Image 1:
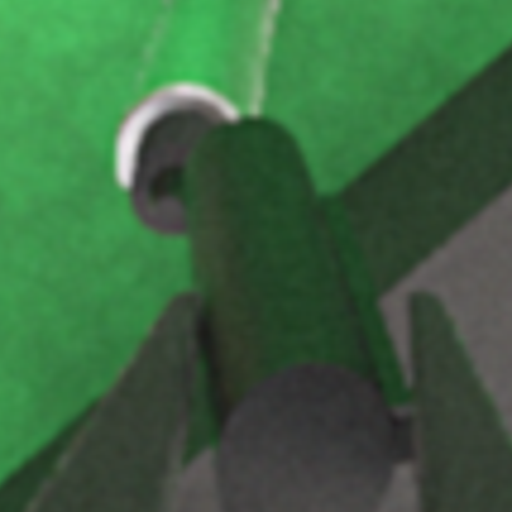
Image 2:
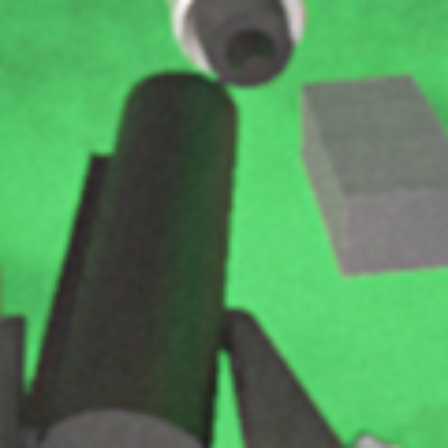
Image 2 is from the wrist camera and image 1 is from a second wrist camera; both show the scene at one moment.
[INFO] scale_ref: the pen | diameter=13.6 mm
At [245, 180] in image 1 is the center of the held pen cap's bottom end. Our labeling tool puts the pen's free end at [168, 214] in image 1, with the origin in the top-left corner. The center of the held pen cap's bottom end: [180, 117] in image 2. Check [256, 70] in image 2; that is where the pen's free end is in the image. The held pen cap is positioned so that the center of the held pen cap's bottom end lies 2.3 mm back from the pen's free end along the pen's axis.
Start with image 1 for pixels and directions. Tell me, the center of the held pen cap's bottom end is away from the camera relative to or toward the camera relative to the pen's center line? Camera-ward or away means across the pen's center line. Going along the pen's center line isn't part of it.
Toward
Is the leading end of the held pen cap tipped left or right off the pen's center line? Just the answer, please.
Left
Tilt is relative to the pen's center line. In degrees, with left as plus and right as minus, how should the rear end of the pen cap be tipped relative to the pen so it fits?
+9°
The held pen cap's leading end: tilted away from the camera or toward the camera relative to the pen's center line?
Away
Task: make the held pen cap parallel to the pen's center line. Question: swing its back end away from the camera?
Yes
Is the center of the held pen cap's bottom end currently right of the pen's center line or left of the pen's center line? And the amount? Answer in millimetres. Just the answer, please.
Right, 9 mm
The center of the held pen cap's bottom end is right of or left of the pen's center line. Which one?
Right
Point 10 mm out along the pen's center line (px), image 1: [156, 261]
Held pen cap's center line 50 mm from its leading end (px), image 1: [299, 427]
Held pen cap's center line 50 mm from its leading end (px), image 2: [132, 426]
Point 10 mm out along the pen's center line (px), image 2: [268, 109]
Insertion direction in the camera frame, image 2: [-0.04, -0.52, 0.85]
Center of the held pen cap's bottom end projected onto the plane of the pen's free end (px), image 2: [179, 108]
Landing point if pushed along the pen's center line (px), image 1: [246, 170]
